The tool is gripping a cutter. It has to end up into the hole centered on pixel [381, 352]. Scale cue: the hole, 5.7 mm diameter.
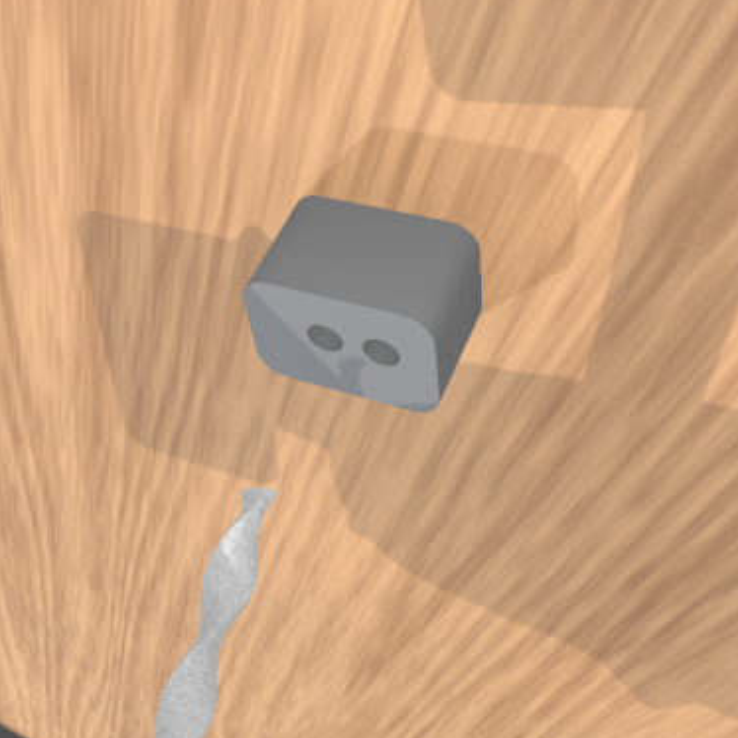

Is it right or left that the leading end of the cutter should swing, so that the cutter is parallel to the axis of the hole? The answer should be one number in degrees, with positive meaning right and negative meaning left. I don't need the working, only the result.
9
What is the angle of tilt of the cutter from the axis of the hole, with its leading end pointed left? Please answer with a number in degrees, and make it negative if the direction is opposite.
9
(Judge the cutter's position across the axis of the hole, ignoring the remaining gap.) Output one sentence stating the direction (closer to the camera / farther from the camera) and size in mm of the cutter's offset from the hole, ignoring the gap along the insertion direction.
The cutter is 26.8 mm closer to the camera.
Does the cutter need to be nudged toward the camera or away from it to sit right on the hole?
Away from it
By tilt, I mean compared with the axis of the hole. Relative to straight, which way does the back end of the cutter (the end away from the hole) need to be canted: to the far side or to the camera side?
Camera side
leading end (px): [259, 493]
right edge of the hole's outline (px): [399, 361]
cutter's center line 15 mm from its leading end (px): [213, 627]
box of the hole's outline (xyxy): [362, 339, 400, 366]
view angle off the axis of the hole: 55°
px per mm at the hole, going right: 7.1
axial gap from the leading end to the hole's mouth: 41.7 mm
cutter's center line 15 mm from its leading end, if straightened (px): [194, 614]
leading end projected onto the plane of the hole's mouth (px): [402, 225]
